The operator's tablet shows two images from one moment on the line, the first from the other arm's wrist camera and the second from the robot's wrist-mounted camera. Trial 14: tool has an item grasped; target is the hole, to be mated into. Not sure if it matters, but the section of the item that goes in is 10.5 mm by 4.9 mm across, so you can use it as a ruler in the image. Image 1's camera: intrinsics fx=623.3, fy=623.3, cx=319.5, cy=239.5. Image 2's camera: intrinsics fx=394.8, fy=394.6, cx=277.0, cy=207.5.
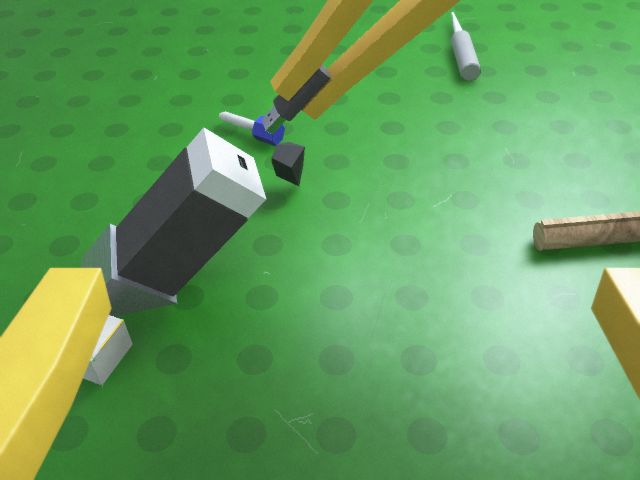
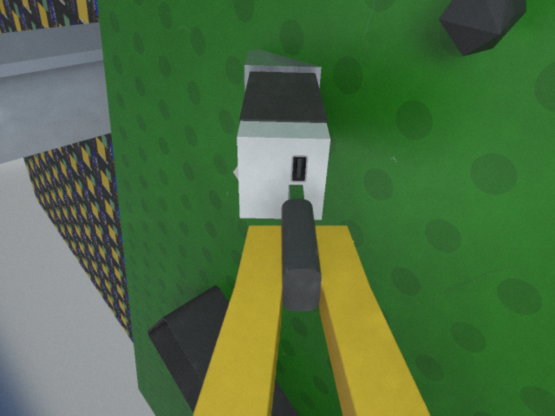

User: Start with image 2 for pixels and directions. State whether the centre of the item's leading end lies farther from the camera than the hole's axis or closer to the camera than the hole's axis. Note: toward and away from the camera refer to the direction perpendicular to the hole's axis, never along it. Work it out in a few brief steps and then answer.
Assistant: Image 2: tip at (295, 197), hole at (299, 169)
Image 1: tip at (266, 127), hole at (242, 162)
Let g be the gap along the axis, d the offset away from image 2's camera, and s the offset to the right in image 2
s ≈ -2.1 mm
In image 2 it looks 9.3 mm out along the axis: 0.49 g + 0.87 d + 0.01 s = 9.3
In image 1 it looks 21.8 mm out along the axis: 0.93 g - 0.29 d + 0.22 s = 21.8
Solving: g = 23.2 mm, d = -2.4 mm
Answer: Closer
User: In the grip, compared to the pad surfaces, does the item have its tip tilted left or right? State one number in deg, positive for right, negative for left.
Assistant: 0
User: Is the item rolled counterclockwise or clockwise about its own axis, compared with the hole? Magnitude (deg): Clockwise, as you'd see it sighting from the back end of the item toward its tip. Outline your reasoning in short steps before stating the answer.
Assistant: Across its tip, its midline runs from (287, 197) to (302, 197)
Matched to the hole, that would run from (288, 197) to (302, 197)
So it's rolled about 1° counterclockwise
Answer: Counterclockwise, 1 deg
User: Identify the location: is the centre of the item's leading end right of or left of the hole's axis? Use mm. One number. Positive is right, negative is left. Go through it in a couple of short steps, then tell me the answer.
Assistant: Tip at (295, 197), hole at (299, 169)
Gap along the axis ≈ 23.1 mm
Pushed straight in, it lands at (293, 164)
Its miss has a component of 5.4 px left
Scale that way ≈ 2.61 px/mm
Offset = 5.4 / 2.61 = 2.1 mm
Answer: -2.1
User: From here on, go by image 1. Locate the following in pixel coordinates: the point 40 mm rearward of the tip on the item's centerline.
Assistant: (319, 69)
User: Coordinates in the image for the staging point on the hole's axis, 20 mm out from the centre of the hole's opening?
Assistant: (266, 135)
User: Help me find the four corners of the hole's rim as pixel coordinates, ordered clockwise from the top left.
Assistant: (237, 154), (244, 158), (247, 170), (240, 166)
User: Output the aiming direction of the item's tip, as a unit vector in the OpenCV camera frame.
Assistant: [-0.68, 0.64, 0.36]
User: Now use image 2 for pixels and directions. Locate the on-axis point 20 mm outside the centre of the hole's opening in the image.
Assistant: (301, 197)
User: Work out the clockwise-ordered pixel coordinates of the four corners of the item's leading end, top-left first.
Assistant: (288, 184), (303, 184), (302, 210), (287, 210)
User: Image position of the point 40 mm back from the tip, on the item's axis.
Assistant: (301, 285)
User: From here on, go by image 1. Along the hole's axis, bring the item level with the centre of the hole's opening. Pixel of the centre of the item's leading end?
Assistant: (238, 158)
